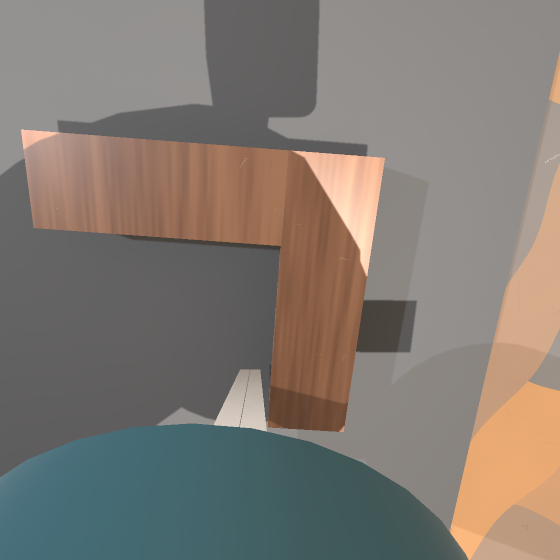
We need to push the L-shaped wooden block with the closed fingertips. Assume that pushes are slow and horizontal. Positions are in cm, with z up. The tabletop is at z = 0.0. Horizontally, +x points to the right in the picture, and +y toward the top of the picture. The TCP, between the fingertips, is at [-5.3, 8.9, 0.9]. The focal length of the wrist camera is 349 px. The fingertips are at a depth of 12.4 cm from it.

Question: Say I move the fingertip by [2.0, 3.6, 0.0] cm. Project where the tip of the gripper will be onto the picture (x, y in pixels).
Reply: [308, 278]

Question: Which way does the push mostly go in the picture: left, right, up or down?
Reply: up

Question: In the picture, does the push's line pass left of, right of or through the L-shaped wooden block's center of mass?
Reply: Right of it

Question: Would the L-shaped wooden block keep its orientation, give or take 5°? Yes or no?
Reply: No

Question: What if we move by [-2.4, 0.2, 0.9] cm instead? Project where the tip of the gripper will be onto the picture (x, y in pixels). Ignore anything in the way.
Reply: [176, 384]
